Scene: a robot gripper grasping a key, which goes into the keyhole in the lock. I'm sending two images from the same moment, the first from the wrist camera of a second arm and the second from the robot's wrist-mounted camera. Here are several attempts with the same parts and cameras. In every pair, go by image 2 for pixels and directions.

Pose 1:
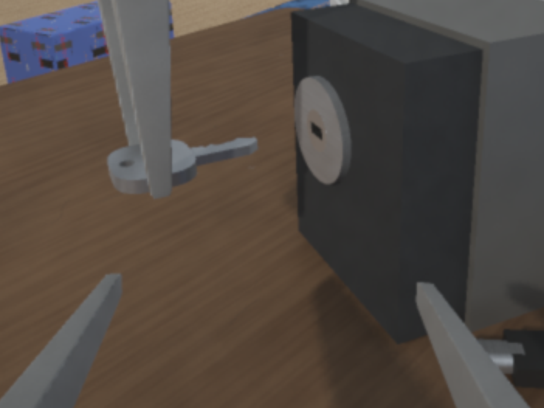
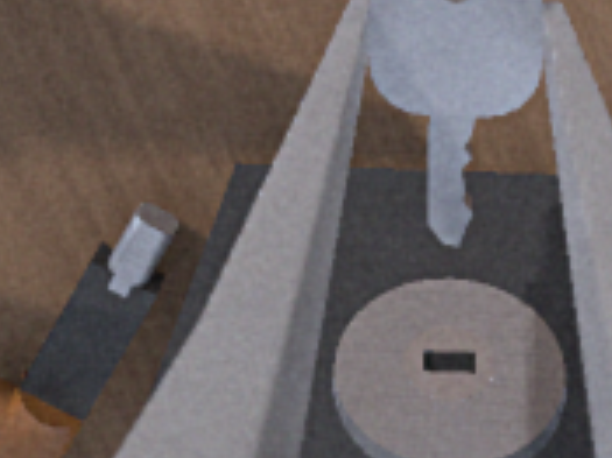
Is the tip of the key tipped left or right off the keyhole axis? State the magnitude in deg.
0.0°
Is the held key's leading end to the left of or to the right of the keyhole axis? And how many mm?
0.0 mm
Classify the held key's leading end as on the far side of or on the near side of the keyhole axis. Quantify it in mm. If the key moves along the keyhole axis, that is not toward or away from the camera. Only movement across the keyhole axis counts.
0.0 mm
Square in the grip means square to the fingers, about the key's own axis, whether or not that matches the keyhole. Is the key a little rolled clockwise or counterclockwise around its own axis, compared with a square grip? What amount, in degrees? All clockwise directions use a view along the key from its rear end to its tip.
0.0°
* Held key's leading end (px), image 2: (451, 238)
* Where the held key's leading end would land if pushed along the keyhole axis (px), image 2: (449, 361)

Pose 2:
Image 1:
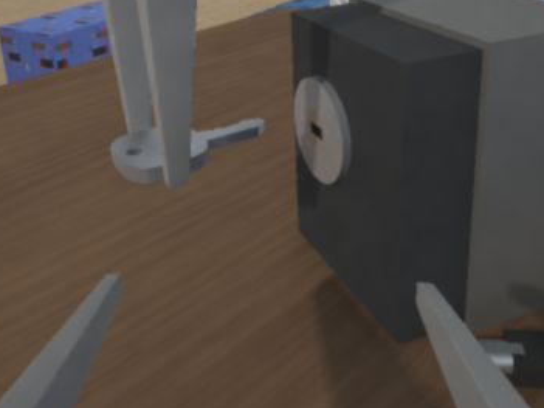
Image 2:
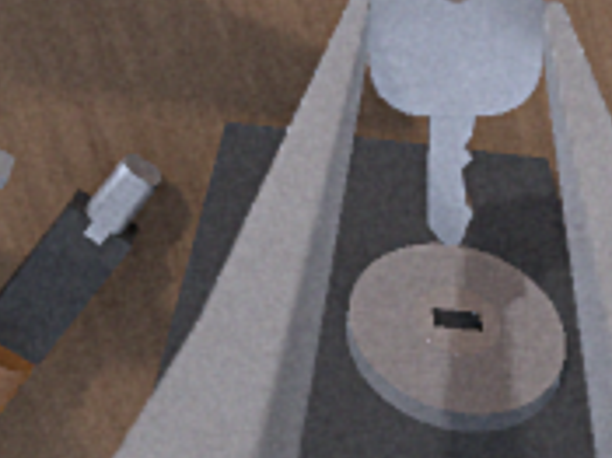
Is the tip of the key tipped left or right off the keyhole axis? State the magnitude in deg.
8.0° right
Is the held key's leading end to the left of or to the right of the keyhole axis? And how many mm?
2.7 mm left
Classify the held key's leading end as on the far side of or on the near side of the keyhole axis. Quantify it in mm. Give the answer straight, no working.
7.7 mm to the near side
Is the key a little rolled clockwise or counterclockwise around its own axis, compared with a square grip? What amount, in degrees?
3.5° counterclockwise
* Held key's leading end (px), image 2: (451, 238)
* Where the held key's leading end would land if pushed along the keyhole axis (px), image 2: (430, 357)

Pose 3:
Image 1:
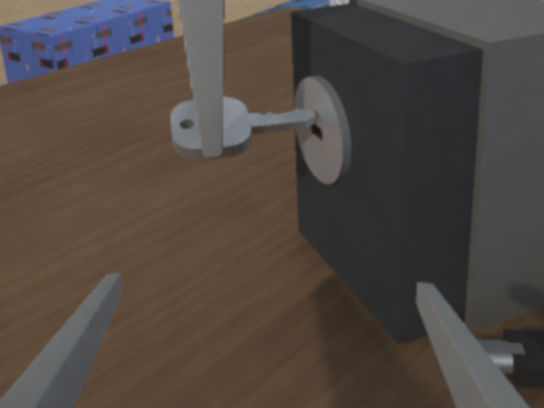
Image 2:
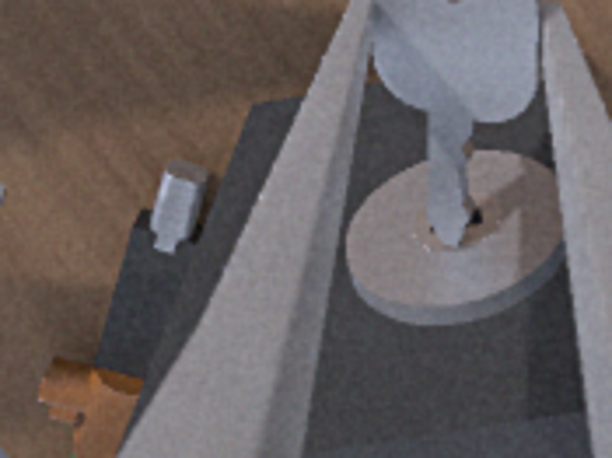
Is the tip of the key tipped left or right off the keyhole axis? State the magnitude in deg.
12.5° left
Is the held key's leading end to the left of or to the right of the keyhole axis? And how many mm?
0.9 mm left
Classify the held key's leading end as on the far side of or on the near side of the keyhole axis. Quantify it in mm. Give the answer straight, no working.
4.4 mm to the near side
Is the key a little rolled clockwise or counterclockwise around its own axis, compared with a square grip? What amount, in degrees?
17.4° clockwise
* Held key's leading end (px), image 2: (453, 238)
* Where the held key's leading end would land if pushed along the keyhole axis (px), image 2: (454, 243)

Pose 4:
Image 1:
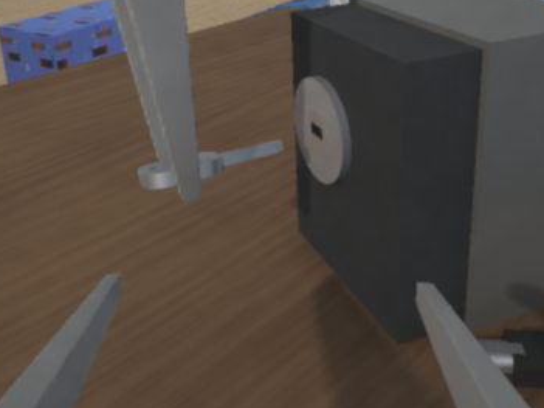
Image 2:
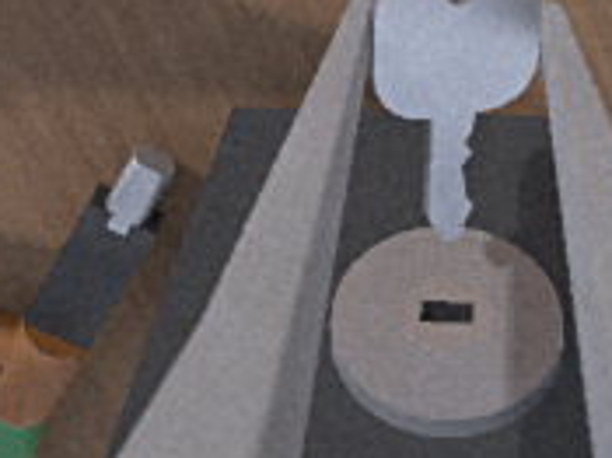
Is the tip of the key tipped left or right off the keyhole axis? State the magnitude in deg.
0.4° left
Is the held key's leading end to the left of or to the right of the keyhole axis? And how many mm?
0.1 mm right
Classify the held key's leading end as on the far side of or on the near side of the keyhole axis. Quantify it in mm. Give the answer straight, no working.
2.1 mm to the far side
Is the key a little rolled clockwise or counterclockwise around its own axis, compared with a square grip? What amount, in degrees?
17.5° counterclockwise
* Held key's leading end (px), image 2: (449, 231)
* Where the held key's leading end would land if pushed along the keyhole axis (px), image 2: (448, 299)
